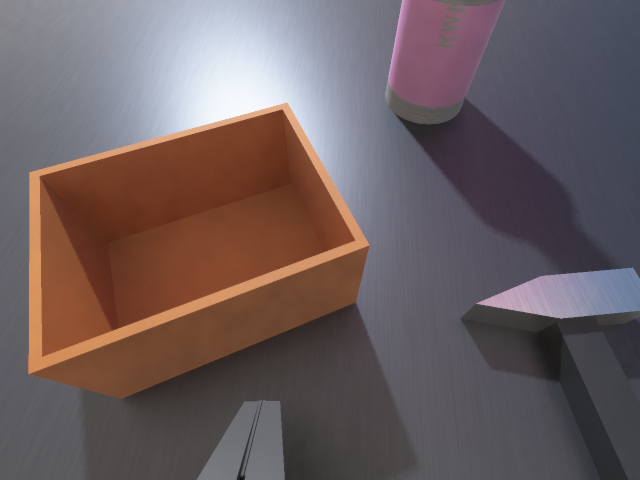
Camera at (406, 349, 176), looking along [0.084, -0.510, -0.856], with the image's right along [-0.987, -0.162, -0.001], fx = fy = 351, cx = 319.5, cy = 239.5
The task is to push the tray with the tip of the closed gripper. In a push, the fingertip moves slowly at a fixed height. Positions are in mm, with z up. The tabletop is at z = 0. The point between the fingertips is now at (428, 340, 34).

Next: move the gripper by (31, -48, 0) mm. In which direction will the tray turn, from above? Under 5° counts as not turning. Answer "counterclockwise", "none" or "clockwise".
none

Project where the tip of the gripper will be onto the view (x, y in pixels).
(221, 280)

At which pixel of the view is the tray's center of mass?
(211, 249)

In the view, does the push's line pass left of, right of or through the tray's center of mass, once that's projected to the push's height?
Through it
